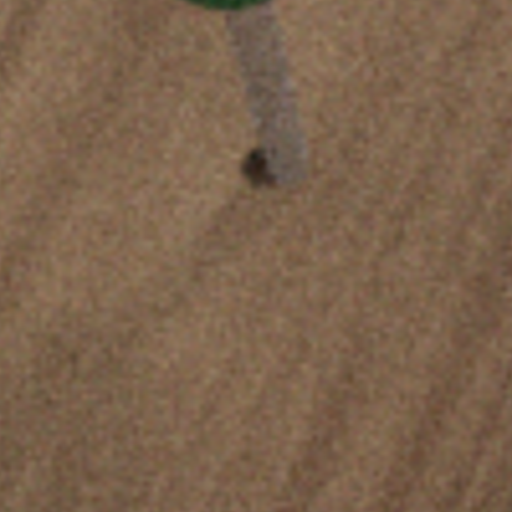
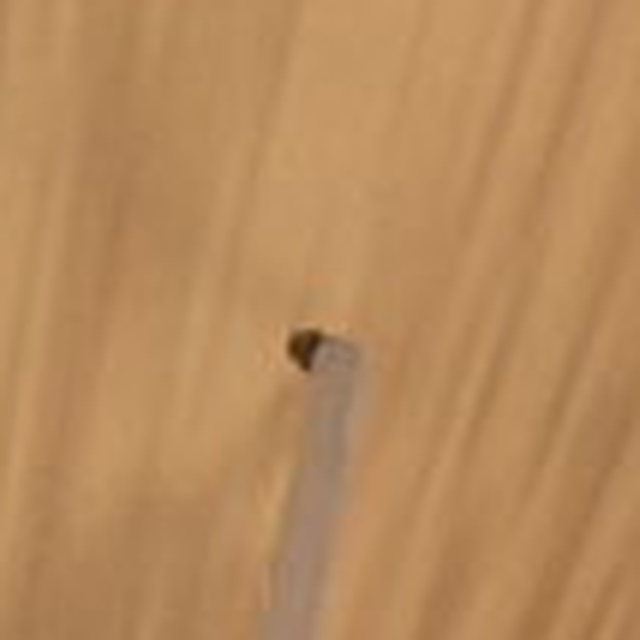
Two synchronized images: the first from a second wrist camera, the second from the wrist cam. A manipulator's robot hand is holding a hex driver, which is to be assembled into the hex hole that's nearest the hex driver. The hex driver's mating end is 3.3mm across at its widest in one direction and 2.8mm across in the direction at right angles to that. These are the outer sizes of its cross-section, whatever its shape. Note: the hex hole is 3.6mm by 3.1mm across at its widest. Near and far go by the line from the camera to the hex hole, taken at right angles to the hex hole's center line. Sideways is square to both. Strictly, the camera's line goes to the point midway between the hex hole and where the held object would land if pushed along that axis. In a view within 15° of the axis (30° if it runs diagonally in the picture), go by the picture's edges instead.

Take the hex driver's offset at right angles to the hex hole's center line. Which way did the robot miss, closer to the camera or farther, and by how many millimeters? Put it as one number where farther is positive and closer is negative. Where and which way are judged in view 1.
-0.6 mm

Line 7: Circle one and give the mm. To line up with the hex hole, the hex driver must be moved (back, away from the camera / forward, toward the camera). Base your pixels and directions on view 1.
Back, away from the camera, 0.6 mm

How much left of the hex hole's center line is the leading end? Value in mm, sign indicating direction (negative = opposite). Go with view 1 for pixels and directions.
-1.9
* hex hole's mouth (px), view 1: [262, 167]
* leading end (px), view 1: [289, 166]
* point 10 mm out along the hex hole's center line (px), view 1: [248, 124]
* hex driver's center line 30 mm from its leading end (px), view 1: [253, 26]
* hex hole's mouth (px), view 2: [312, 352]
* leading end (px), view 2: [342, 355]
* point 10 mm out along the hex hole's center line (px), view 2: [289, 443]
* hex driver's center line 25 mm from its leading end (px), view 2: [293, 600]
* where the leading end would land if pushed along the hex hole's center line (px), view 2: [343, 354]
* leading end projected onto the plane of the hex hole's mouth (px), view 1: [289, 167]
